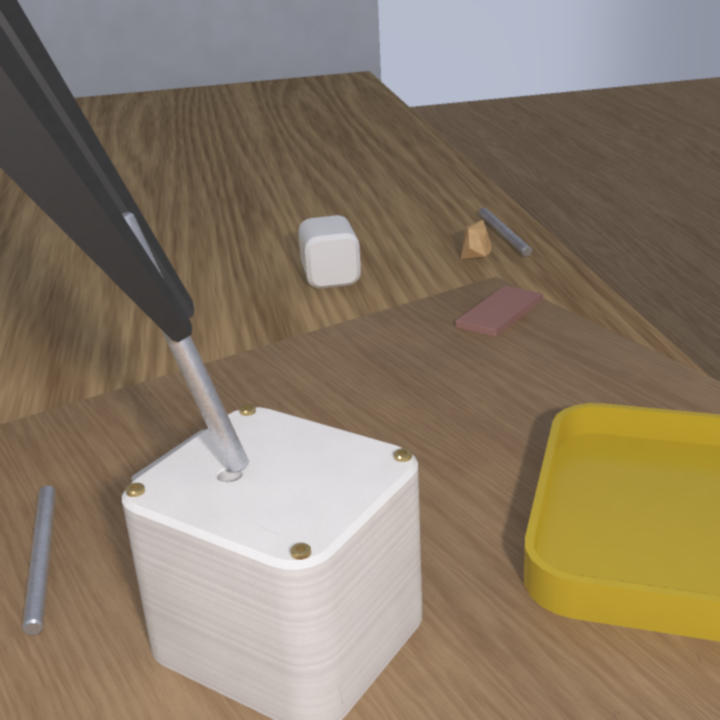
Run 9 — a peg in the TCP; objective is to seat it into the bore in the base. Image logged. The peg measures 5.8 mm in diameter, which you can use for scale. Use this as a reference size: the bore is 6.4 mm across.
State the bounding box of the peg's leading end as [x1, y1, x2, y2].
[231, 461, 247, 472]
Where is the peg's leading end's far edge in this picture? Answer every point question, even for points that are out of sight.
(239, 462)
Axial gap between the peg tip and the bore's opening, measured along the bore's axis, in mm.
2 mm
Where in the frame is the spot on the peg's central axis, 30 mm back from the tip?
(192, 368)
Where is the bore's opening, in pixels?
(229, 474)
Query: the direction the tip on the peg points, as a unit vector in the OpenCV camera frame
[0.33, 0.85, 0.42]
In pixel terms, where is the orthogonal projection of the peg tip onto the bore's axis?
(228, 468)
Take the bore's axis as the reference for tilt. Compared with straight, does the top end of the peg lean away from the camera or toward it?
away
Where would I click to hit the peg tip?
(239, 467)
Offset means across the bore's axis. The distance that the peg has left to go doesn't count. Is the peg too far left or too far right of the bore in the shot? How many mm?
Right, 3 mm
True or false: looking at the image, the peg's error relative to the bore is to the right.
True
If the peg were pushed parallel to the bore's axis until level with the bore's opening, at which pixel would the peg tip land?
(240, 473)
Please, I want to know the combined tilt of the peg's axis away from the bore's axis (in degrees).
16°
